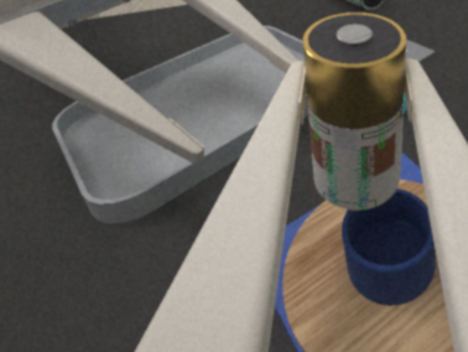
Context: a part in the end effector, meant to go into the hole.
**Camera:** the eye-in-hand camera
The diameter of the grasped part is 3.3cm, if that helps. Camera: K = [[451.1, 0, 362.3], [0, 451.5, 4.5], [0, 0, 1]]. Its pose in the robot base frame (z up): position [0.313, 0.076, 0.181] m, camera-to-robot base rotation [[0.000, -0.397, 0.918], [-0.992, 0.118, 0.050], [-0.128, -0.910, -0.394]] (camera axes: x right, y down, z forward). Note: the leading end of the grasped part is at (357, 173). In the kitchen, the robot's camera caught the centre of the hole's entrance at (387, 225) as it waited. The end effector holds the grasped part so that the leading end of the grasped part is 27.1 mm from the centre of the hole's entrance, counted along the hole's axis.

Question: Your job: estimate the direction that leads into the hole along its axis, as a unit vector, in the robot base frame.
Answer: [0.06, 0.04, -1.00]
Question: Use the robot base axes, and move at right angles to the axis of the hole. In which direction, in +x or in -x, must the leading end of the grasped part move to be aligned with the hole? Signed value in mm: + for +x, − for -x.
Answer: -3
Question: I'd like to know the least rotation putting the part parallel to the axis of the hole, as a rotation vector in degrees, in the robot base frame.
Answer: [-4, 1, 0]
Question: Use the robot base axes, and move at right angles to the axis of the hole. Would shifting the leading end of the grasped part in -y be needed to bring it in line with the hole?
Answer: yes
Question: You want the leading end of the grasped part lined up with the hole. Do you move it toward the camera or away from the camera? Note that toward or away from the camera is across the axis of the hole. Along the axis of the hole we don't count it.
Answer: toward
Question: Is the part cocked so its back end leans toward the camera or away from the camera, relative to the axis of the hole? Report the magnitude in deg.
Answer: 1 degree toward
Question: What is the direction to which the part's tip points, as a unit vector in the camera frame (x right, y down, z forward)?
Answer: [0.01, 0.89, 0.46]
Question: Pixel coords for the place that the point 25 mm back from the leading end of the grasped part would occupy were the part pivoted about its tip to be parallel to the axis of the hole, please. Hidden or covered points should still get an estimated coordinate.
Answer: (350, 122)
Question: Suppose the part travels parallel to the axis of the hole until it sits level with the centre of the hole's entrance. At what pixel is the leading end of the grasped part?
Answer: (363, 221)
